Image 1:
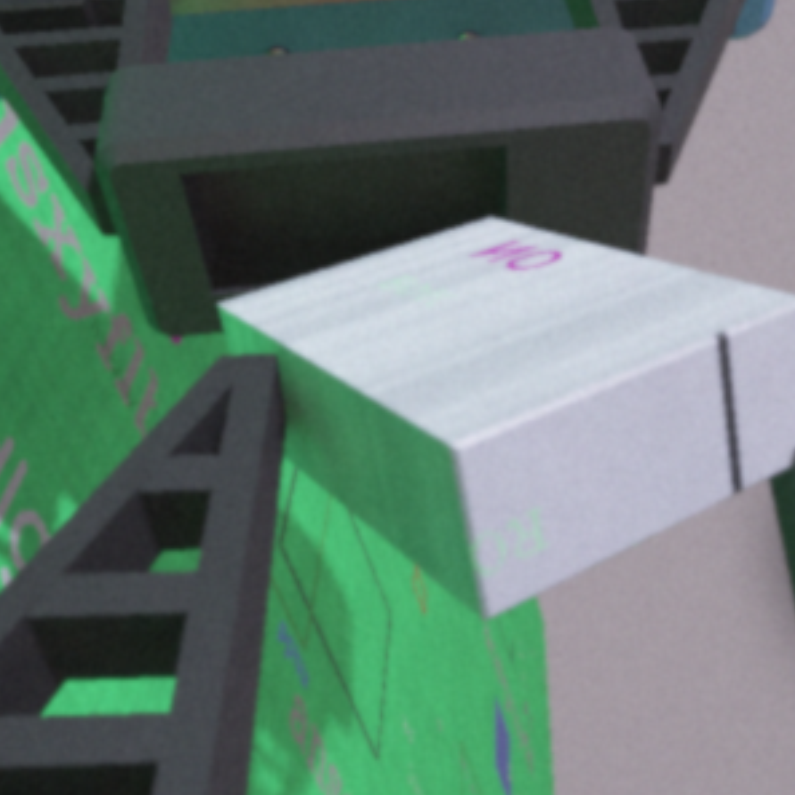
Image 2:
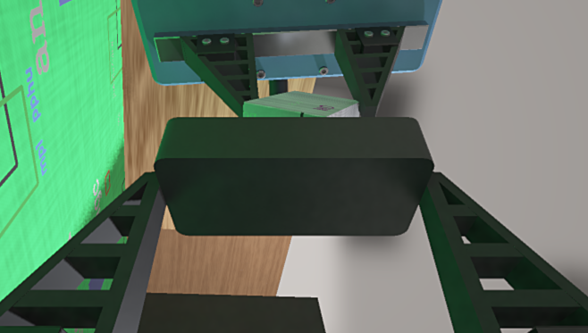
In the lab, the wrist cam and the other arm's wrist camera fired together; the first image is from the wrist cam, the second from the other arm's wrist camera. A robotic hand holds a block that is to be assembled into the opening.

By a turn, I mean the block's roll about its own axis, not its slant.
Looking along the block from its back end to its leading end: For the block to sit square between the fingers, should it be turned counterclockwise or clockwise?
Clockwise
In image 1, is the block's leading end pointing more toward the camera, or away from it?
Away
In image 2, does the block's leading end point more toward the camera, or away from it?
Toward
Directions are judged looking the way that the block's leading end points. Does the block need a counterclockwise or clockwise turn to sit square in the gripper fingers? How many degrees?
Clockwise, 8.9 degrees
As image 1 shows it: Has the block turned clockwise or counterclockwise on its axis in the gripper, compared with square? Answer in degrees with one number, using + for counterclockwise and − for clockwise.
+8.9
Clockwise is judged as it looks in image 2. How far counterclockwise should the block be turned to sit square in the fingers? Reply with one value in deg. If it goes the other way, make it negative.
+8.9
